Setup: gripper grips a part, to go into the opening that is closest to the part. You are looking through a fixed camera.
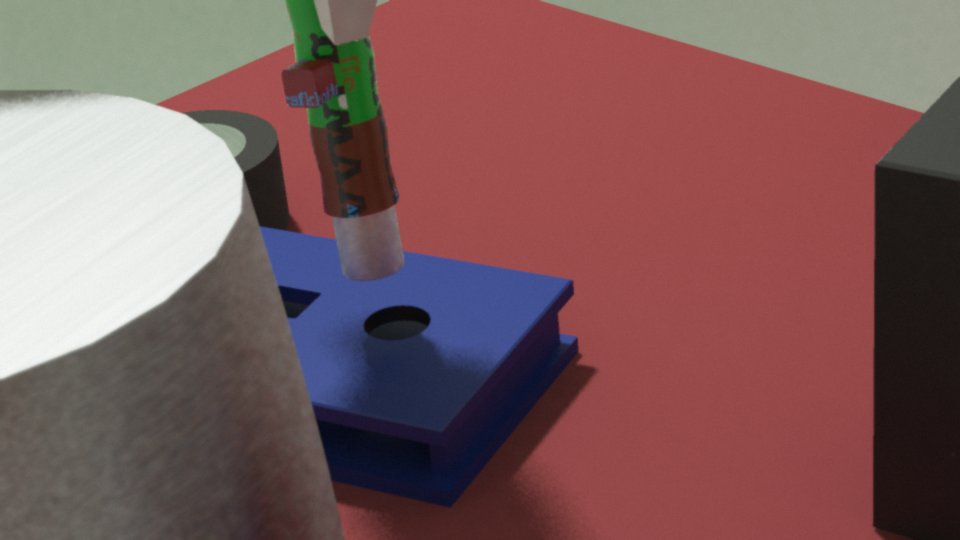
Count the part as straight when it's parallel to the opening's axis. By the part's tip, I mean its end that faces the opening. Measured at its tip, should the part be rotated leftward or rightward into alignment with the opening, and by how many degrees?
Leftward, 2.8°
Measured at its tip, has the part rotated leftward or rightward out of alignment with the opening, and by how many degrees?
Rightward, 2.8°
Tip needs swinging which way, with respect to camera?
Away from the camera.
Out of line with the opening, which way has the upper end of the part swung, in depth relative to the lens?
Away from the lens
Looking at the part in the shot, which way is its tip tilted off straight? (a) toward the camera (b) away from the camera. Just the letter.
a
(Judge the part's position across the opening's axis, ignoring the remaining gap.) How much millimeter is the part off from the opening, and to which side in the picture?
3.0 mm to the left
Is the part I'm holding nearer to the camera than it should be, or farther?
It's nearer than it should be.
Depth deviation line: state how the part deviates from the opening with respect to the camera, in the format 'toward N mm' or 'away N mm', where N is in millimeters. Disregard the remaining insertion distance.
toward 1.1 mm
